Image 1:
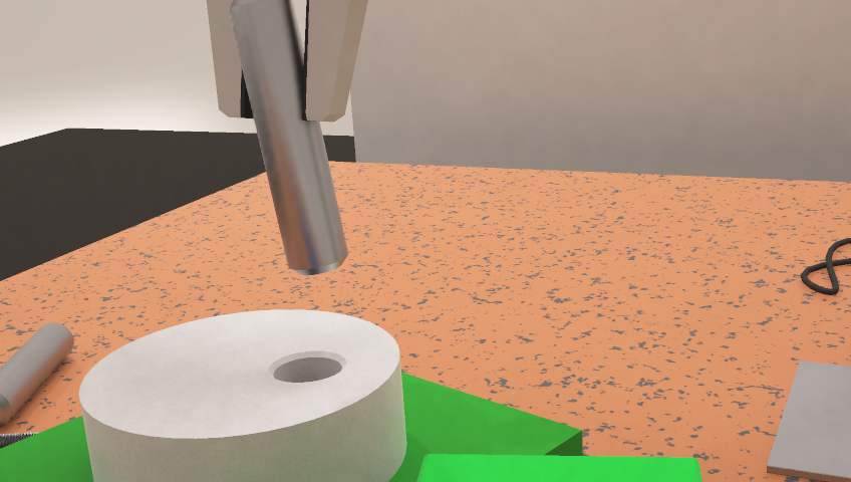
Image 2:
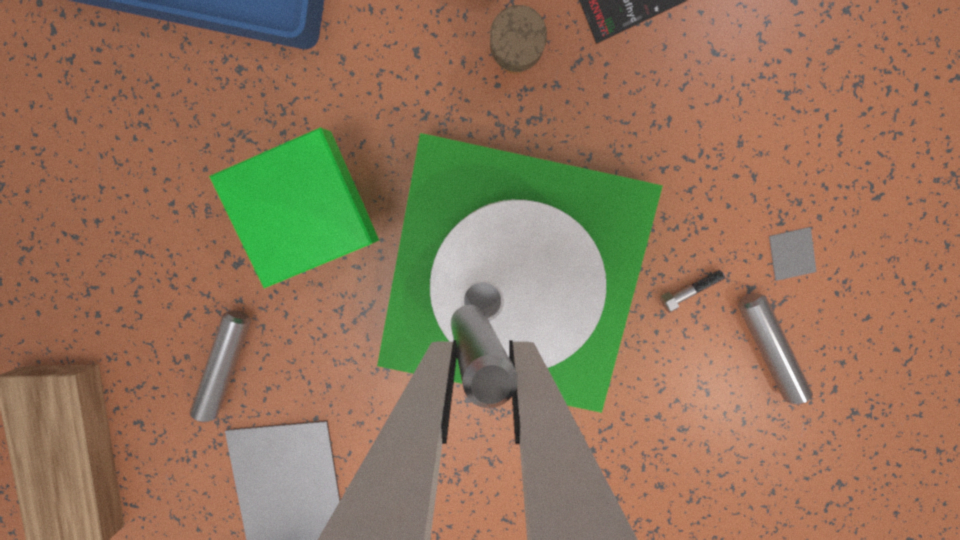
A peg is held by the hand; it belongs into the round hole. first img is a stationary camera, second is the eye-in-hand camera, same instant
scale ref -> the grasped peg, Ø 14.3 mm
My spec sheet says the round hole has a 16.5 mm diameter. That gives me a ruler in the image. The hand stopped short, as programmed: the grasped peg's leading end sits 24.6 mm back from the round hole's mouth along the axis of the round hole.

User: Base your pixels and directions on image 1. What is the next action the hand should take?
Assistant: Swing the peg's tail end 7° right and 4° towards the camera, pivoting on its tip. Move the peg 5.3 mm left and 1.3 mm away from the camera. Then push it straight in.
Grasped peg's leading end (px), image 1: (320, 268)
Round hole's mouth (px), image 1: (307, 366)
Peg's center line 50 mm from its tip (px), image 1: (272, 54)
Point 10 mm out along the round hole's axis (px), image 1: (303, 327)
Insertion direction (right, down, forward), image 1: [0.06, 0.96, 0.29]
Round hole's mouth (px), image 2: (482, 301)
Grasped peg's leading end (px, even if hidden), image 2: (468, 321)
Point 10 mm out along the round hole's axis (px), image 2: (482, 306)
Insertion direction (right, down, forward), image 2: [0.02, -0.15, 0.99]
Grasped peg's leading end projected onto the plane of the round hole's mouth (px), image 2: (471, 306)
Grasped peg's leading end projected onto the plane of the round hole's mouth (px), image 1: (329, 365)
